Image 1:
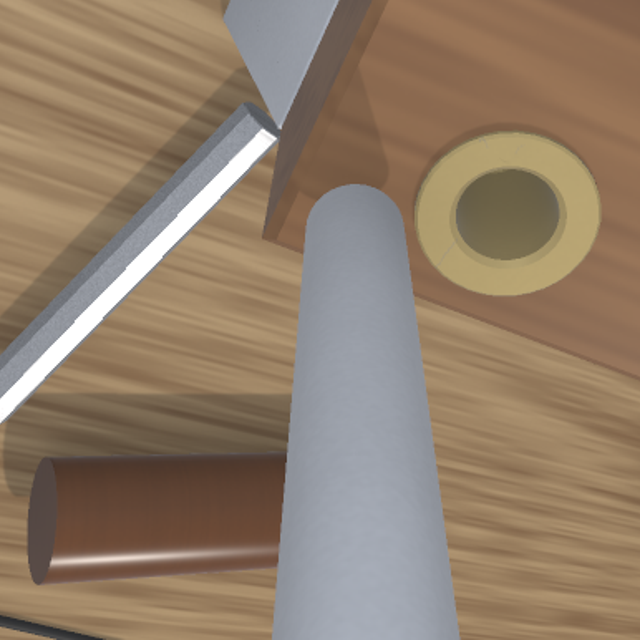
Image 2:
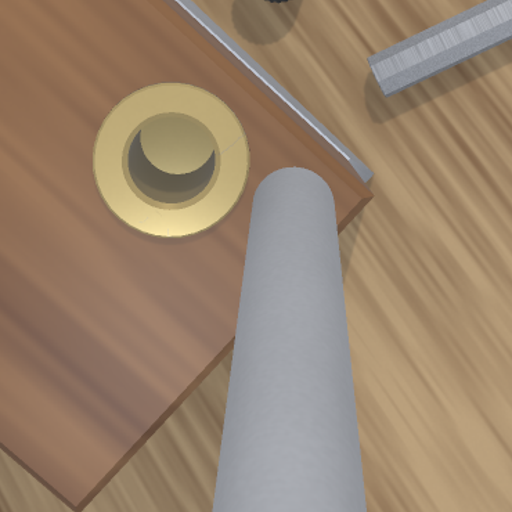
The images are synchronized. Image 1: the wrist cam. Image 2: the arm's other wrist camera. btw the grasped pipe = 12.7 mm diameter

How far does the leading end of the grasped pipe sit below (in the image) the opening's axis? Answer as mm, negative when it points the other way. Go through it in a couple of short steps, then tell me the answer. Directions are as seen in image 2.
Leading end at [293, 206], opening at [171, 161]
Gap along the axis ≈ 3.1 mm
Pushed straight in, it lands at [292, 201]
Its miss has a component of 41.9 px down in the image
Scale that way ≈ 6.31 px/mm
Offset = 41.9 / 6.31 = 6.6 mm
Answer: 6.6

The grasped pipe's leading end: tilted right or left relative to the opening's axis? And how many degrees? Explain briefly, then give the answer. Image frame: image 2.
Leading end at [293, 206]
50 mm back along its center line: [291, 375]
If it were straight, that would be at [329, 312]
The difference has a component of 37.9 px left
At about 9.6 px/mm, that's 37.9 / 9.6 = 3.9 mm
Its tail end leans asin(3.9 / 50) = 4° that way, so its leading end points right
Answer: Right, 4°

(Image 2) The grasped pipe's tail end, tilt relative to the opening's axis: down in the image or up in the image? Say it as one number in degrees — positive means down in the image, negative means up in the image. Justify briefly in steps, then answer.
Leading end at [293, 206]
50 mm back along its center line: [291, 375]
If it were straight, that would be at [329, 312]
The difference has a component of 63.5 px down in the image
At about 9.46 px/mm, that's 63.5 / 9.46 = 6.7 mm
Its tail end leans asin(6.7 / 50) = 8° that way, so its leading end points up in the image
Answer: 8

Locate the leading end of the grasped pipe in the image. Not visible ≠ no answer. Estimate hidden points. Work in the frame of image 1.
[355, 230]

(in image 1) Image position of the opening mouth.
[508, 218]

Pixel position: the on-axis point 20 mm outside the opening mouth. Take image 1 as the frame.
[525, 306]

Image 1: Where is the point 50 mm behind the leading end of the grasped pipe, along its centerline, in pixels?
[360, 447]

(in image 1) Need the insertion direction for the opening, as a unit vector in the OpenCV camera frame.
[0.00, -0.37, 0.93]

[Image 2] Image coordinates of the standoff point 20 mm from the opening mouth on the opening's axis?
[164, 186]

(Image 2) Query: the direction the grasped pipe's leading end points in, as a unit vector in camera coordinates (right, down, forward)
[0.02, -0.19, 0.98]

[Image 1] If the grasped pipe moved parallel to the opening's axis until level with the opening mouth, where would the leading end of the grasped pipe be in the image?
[355, 218]

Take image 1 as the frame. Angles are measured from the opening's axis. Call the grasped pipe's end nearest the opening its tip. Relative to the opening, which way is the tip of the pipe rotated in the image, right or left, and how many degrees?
Left, 2 degrees

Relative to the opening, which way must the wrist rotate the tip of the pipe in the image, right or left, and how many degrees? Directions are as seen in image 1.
Right, 2 degrees

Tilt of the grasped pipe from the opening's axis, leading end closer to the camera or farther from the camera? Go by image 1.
Farther

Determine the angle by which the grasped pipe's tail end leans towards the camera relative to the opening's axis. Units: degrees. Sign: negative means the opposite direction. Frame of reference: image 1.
9
